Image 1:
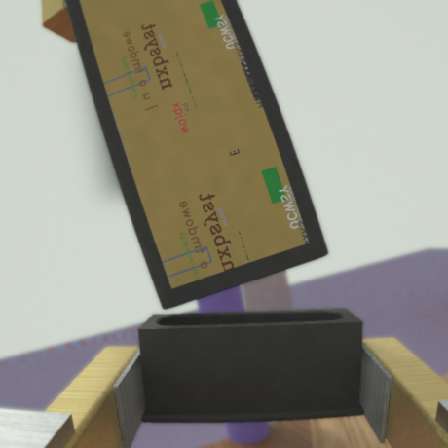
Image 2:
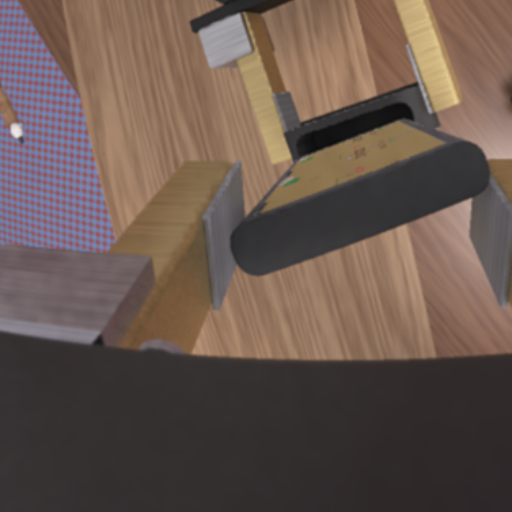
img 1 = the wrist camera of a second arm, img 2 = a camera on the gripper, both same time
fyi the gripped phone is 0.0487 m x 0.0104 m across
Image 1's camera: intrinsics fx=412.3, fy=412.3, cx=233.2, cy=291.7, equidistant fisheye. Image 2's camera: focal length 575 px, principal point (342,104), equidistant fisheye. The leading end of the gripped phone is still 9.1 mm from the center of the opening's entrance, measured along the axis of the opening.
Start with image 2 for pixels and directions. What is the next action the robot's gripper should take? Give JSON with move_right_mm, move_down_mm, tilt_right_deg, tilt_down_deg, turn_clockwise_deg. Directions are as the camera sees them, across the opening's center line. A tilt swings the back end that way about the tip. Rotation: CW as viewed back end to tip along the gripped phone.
{"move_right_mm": -3.0, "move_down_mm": -5.6, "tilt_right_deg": -16, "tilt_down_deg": 6, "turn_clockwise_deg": 2}

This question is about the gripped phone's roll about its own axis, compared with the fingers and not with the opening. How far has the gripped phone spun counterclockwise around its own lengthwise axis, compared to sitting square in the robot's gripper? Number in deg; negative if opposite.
21
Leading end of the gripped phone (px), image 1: (245,281)
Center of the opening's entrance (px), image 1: (250,318)
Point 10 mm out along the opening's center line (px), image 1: (249,280)
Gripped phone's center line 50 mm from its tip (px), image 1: (187,111)
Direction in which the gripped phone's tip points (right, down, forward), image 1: [0.32, 0.94, 0.15]
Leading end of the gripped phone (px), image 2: (354,151)
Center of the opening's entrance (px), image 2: (353,133)
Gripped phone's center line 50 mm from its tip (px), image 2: (355,167)
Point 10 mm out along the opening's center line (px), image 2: (346,137)
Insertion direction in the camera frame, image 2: [0.28, -0.10, 0.95]
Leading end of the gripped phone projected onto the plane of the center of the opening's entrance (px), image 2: (360,147)
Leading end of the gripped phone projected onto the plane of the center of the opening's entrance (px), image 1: (246,313)

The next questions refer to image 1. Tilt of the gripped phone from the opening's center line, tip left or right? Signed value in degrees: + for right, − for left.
17
